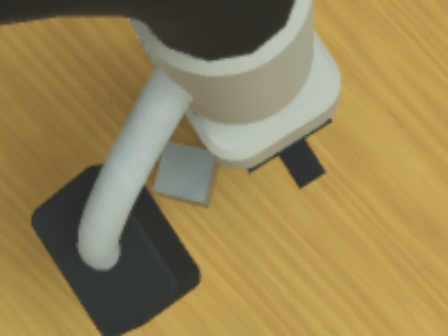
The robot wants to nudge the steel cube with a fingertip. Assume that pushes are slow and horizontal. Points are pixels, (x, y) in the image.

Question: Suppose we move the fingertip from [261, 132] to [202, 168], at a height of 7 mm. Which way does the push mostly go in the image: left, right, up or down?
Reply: left

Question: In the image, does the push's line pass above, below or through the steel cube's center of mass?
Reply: Through it

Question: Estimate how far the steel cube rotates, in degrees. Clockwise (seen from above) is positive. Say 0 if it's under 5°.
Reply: 0
